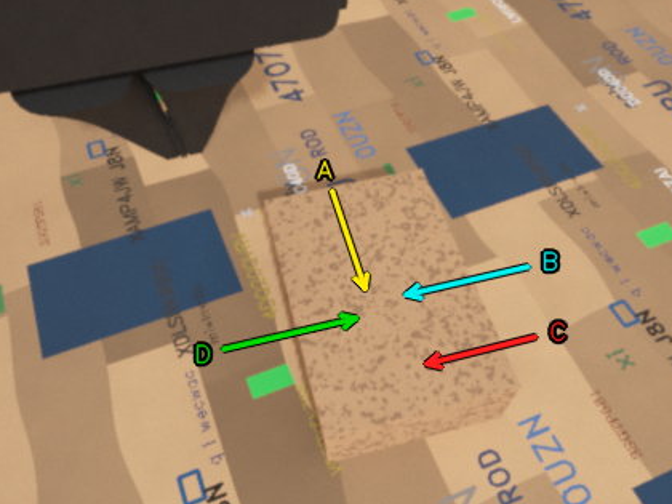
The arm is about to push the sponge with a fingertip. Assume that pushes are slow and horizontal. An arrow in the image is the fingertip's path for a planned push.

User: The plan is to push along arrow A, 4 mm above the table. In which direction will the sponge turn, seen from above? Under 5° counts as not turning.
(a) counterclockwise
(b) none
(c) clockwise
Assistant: b
